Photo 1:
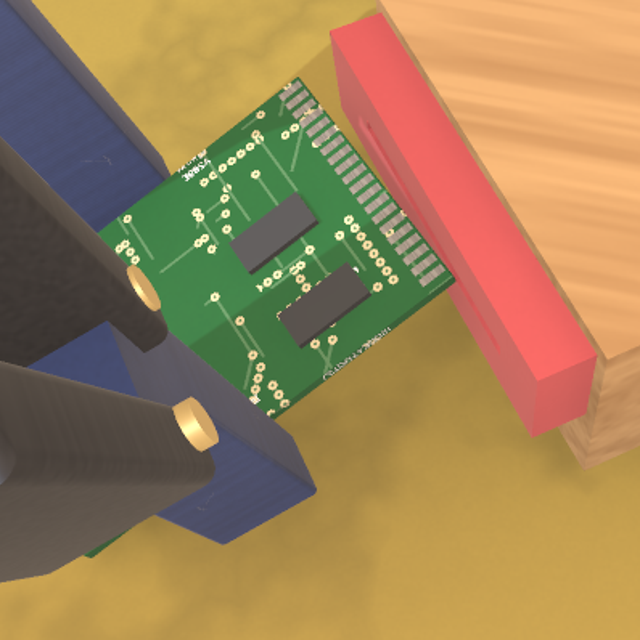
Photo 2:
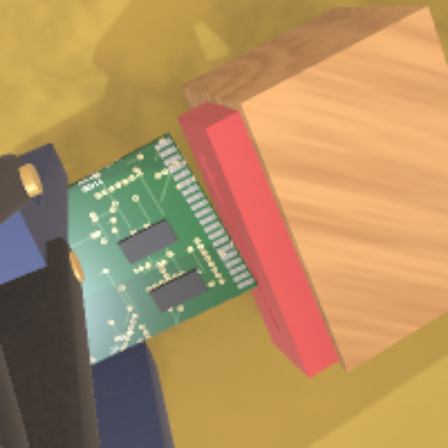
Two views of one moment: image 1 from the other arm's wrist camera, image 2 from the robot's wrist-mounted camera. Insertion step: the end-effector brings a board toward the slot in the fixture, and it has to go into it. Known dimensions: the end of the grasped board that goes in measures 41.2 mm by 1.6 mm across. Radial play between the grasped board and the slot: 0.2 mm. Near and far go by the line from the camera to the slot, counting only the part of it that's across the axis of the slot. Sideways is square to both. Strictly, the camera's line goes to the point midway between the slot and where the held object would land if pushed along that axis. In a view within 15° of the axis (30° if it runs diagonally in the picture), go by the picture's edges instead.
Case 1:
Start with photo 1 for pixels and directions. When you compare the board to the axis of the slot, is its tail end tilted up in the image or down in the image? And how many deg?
down, 16°
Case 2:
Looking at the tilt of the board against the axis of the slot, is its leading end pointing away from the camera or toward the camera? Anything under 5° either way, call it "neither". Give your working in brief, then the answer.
If it were straight, the board would be seen about 78° from end-on
It's seen about 88° from end-on
Its tail end leans 88 - 78 = 10° away from the camera, so its leading end points toward the camera
Answer: toward
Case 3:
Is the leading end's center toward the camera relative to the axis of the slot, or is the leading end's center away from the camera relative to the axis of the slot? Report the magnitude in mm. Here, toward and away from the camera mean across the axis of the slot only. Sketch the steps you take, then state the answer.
Photo 1: leading end at (374, 173), slot at (429, 231)
Photo 2: leading end at (215, 211), slot at (245, 251)
Let g be the gap along the axis, d the offset away from photo 1's camera, and s the offset downward in photo 1
s ≈ -9.7 mm
In photo 1 it looks 4.3 mm out along the axis: 0.97 g + 0.23 d + 0.01 s = 4.3
In photo 2 it looks -10.1 mm across the axis (down is positive): -0.93 d + 0.36 s = -10.1
Solving: g = 2.8 mm, d = 7.1 mm
Answer: away, 7.1 mm
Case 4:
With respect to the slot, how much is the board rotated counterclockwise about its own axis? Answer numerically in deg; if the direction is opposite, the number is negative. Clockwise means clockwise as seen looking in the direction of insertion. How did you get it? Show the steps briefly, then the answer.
Across its leading end, its midline runs from (301, 80) to (454, 277)
Matched to the slot, that would run from (302, 81) to (453, 276)
So it's rolled about 1° clockwise
Answer: -1
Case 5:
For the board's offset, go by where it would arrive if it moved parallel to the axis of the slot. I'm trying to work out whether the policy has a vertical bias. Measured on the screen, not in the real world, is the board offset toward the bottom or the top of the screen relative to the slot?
Top
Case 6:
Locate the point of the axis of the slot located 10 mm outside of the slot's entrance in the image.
(361, 259)
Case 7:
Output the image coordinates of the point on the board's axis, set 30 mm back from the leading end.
(201, 306)
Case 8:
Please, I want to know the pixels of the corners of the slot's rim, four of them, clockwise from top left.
(366, 119), (500, 347), (500, 355), (367, 129)
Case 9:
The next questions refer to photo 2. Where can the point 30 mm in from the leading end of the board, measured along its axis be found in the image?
(94, 271)
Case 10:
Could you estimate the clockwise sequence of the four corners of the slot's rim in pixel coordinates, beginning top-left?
(208, 168), (212, 170), (279, 330), (275, 325)
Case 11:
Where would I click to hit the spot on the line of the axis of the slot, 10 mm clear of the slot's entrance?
(206, 272)
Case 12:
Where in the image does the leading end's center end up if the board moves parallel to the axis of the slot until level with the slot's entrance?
(226, 205)
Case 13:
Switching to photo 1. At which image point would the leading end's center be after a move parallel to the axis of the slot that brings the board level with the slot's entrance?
(392, 166)
